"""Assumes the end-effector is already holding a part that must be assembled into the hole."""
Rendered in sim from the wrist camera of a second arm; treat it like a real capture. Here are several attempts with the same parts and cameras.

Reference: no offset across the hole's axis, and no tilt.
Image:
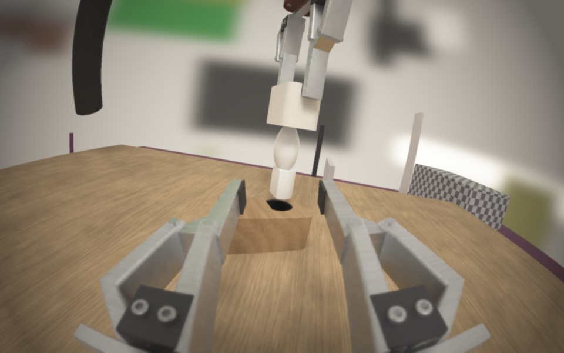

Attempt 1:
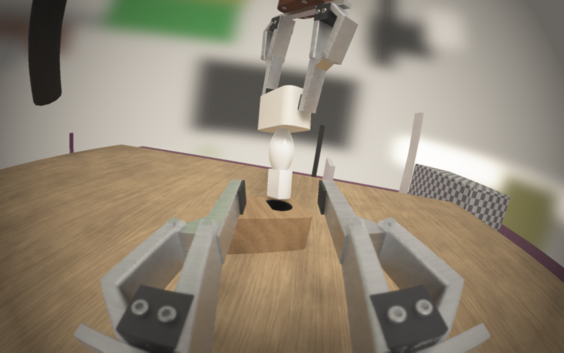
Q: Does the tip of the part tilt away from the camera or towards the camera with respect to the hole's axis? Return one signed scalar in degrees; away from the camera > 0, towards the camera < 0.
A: -10.7
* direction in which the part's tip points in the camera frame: [-0.07, 1.00, 0.05]
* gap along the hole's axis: 7.7 mm

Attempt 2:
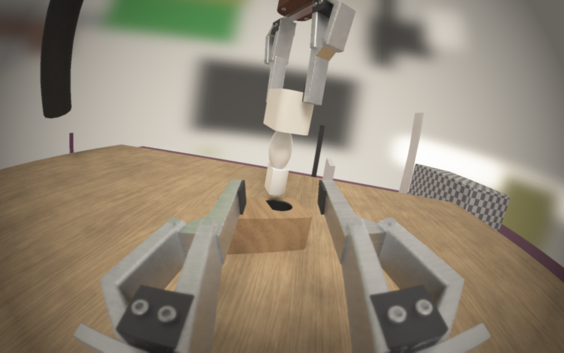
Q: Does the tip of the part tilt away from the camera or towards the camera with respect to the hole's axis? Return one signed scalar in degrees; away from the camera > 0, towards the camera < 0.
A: 5.4
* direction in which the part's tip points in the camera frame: [-0.18, 0.93, 0.33]
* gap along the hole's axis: 8.3 mm
